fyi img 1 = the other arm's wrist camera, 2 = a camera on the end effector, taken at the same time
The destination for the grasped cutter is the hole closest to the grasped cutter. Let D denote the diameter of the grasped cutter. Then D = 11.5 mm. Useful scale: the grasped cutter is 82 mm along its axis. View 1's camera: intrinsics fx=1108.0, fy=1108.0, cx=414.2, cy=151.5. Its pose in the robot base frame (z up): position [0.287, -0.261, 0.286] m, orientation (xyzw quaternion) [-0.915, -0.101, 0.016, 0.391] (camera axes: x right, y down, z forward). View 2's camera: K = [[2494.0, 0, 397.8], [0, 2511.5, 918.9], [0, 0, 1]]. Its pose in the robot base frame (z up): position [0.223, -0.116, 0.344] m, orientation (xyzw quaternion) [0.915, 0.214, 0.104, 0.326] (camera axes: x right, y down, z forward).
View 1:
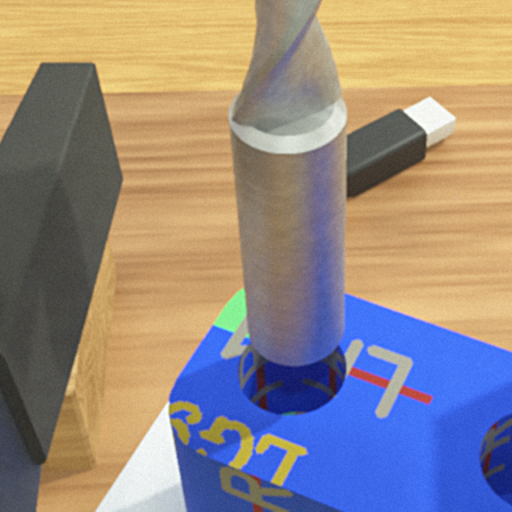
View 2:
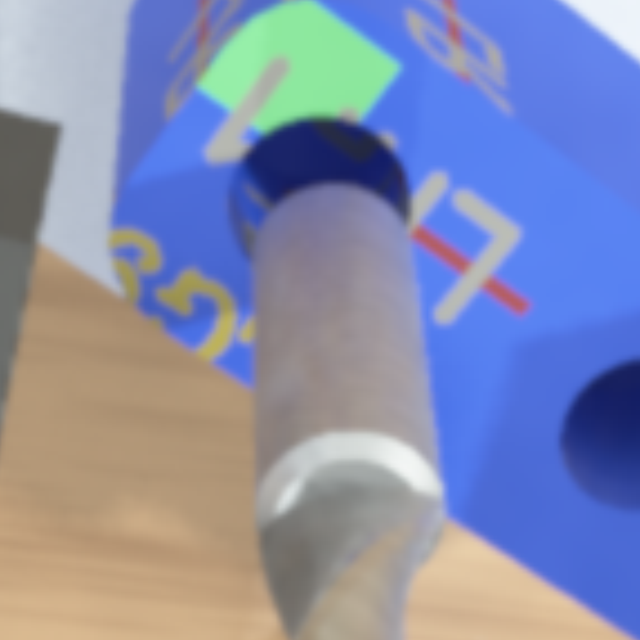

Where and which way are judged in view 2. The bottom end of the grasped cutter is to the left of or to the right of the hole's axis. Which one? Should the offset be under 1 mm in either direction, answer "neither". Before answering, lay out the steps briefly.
Leading end at (332, 255), hole at (319, 205)
Gap along the axis ≈ 7.8 mm
Pushed straight in, it lands at (329, 209)
Its miss has a component of 9.1 px to the right
Scale that way ≈ 13.57 px/mm
Offset = 9.1 / 13.57 = 0.7 mm
Answer: neither

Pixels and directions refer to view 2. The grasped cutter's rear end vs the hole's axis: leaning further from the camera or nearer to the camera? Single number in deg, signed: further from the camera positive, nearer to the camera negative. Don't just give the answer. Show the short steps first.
Leading end at (332, 255)
30 mm back along its center line: (347, 470)
If it were straight, that would be at (347, 468)
The difference has a component of 1.4 px further from the camera
At about 14.28 px/mm, that's 1.4 / 14.28 = 0.1 mm
Its rear end leans asin(0.1 / 30) = 0° that way
Answer: 0

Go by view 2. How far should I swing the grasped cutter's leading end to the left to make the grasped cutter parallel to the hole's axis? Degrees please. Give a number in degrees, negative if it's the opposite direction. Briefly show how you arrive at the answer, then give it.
Leading end at (332, 255)
30 mm back along its center line: (347, 470)
If it were straight, that would be at (347, 468)
The difference has a component of 0.4 px to the left
At about 16.09 px/mm, that's 0.4 / 16.09 = 0.0 mm
Its rear end leans asin(0.0 / 30) = 0° that way
Answer: 0

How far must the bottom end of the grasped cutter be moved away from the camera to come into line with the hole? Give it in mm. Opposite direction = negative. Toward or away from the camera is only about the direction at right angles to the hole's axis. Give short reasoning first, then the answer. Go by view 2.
View 2: leading end at (332, 255), hole at (319, 205)
View 1: leading end at (296, 331), hole at (292, 368)
Let g be the gap along the axis, d the offset away from view 2's camera, and s the offset to the right in view 2
s ≈ 0.7 mm
In view 2 it looks 3.4 mm out along the axis: 0.41 g + 0.91 d = 3.4
In view 1 it looks 4.3 mm out along the axis: 0.57 g - 0.8 d + 0.17 s = 4.3
Solving: g = 7.7 mm, d = 0.3 mm
Answer: -0.3

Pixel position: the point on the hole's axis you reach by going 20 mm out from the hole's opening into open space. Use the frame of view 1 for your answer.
(287, 265)

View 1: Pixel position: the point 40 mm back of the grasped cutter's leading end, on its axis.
(286, 78)

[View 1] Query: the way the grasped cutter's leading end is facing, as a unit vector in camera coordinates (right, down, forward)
[-0.05, 0.72, 0.70]

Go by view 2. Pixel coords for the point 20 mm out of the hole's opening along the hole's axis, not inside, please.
(327, 331)

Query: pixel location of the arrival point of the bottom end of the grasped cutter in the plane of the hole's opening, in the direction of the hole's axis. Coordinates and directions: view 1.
(298, 369)

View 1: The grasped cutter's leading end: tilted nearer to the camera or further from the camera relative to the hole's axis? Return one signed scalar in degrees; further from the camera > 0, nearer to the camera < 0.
0

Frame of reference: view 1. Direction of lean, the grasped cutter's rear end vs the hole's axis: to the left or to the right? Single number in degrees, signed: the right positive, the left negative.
0
